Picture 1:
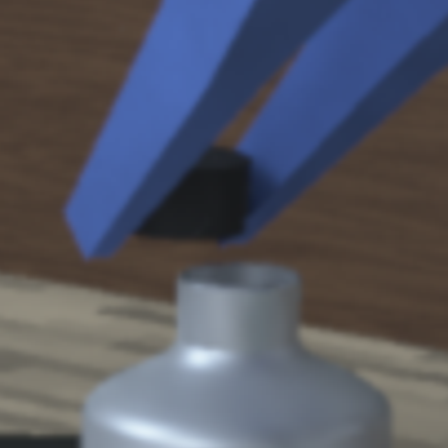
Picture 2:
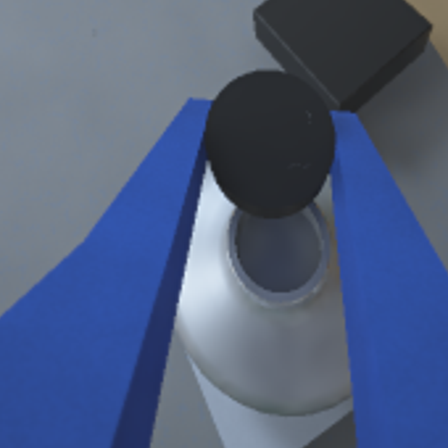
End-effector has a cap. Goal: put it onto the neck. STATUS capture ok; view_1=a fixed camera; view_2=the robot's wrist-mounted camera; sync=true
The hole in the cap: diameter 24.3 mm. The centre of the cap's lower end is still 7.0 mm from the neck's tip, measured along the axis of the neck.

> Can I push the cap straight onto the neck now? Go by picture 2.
No. Swing the cap's top 3° left and 3° up in the image, pivoting on its bottom. Move the cap 0.9 mm right and 17.2 mm down in the image. Then push it straight on.
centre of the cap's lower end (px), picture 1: [174, 226]
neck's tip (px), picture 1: [239, 275]
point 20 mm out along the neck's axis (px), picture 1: [241, 170]
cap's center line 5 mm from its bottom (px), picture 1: [176, 200]
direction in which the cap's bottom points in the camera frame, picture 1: [-0.06, 0.92, 0.39]
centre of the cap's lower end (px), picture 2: [268, 150]
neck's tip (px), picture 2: [278, 240]
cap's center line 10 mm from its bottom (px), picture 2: [269, 139]
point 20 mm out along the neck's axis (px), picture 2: [275, 222]
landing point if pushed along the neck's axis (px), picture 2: [269, 158]
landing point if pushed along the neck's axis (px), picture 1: [174, 262]
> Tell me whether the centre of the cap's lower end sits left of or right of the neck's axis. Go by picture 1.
left
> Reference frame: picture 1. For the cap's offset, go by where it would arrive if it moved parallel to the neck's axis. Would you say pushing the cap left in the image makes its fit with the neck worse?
Yes
